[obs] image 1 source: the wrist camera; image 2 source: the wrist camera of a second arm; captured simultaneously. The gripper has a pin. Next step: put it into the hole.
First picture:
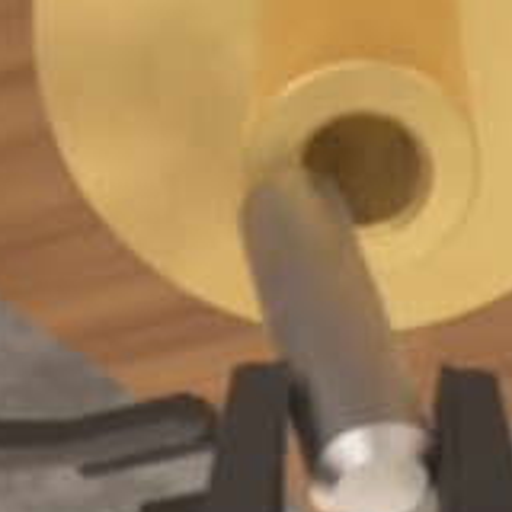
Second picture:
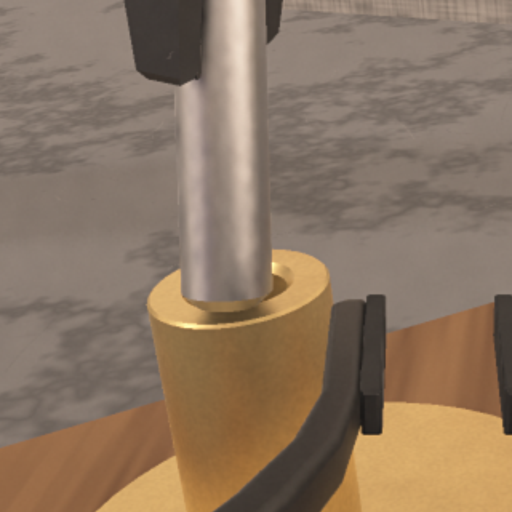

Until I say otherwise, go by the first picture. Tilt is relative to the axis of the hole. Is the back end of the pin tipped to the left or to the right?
right

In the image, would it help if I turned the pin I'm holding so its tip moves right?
Yes

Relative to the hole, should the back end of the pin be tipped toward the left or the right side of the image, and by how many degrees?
Toward the left side, 12 degrees

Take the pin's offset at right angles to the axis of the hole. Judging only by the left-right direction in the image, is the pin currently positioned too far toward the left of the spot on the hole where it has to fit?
Yes

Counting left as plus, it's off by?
7.6 mm

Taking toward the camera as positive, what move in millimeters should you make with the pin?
3.1 mm
